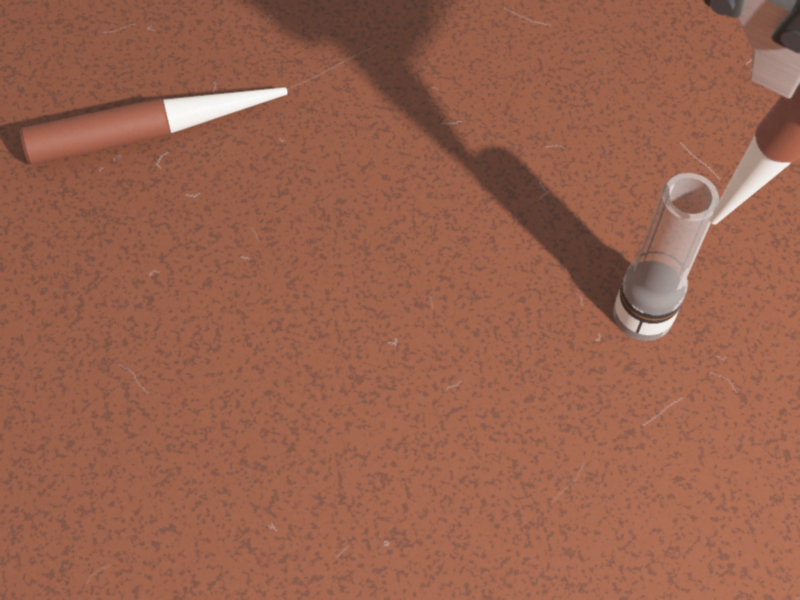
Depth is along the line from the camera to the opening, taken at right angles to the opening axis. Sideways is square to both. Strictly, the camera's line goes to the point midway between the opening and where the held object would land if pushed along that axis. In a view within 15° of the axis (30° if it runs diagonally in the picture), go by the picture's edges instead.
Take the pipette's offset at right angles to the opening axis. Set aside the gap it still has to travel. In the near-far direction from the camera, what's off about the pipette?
It's too near the camera.
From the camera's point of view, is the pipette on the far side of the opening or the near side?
The near side
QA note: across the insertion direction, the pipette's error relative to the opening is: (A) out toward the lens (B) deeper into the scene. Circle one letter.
A
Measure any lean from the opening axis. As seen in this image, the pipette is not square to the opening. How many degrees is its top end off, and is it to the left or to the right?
9.2 degrees, to the right
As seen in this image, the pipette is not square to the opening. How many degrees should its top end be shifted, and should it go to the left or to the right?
9.2 degrees, to the left
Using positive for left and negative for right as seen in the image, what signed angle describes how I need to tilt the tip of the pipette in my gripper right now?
-9.2°
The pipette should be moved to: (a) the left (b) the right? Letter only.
a
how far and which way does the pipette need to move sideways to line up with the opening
7 mm left
